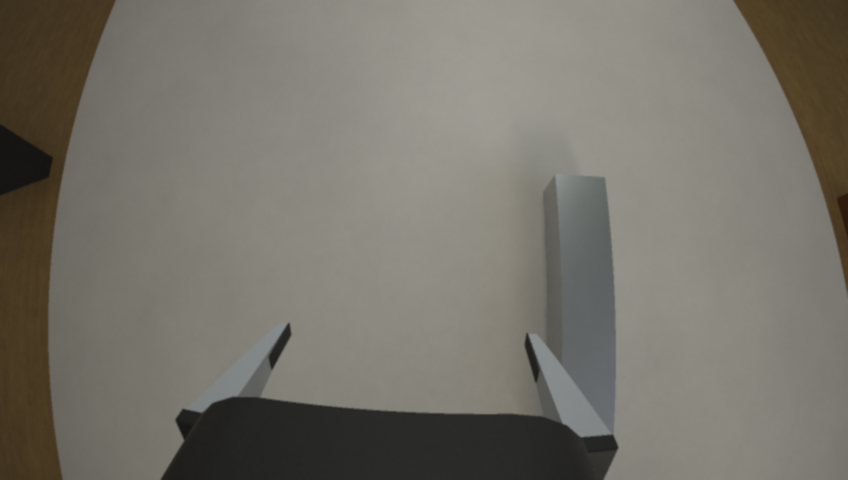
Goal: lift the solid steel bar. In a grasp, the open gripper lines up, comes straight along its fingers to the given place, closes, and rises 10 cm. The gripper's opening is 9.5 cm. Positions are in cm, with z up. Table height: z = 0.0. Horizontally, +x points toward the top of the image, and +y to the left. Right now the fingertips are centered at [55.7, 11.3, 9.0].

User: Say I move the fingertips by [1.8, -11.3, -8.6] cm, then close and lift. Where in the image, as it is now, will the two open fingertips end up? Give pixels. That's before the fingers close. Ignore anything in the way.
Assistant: [522, 304] and [657, 304]

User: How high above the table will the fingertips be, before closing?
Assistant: 0.5 cm

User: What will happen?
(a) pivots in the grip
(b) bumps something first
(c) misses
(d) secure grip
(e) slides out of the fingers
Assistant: d

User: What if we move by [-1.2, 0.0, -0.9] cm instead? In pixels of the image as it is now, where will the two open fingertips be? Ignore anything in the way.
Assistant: [295, 358] and [520, 368]

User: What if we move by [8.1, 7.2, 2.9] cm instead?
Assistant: [145, 132] and [340, 120]

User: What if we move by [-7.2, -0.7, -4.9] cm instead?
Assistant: [333, 468] and [516, 475]
